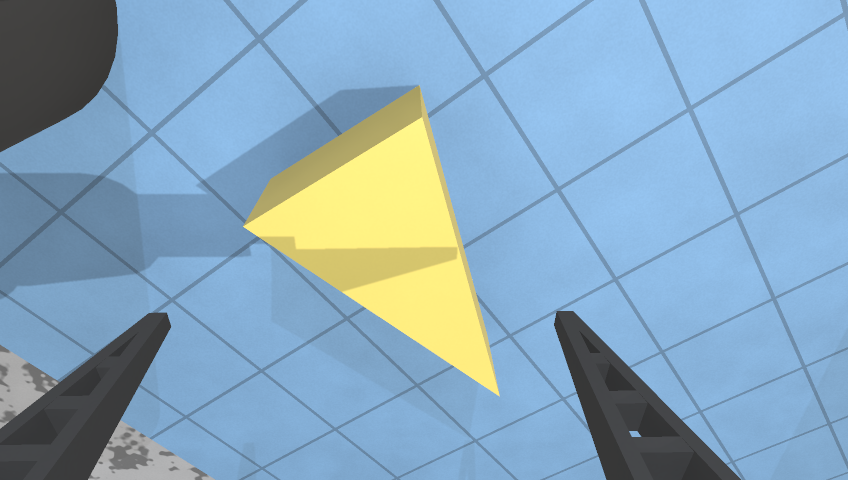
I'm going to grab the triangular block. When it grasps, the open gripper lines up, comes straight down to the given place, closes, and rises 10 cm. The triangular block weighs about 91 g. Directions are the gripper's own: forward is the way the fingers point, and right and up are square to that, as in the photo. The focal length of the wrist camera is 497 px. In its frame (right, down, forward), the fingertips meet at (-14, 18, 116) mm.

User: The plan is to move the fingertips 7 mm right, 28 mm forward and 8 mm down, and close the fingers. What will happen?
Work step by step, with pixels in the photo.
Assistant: Open fingertips: (241, 276) and (550, 276)
Their height above the table: 38 mm
Way in: clear.
Between the pads: nothing. They close 5 mm short of it.
Answer: The fingers miss it, and close on air.

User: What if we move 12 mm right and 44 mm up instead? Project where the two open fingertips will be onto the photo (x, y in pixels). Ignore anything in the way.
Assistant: (176, 136) and (651, 140)

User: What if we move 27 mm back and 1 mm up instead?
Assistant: (106, 410) and (592, 405)

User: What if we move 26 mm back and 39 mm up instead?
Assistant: (29, 227) and (638, 228)

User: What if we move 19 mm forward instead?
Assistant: (198, 272) and (537, 272)
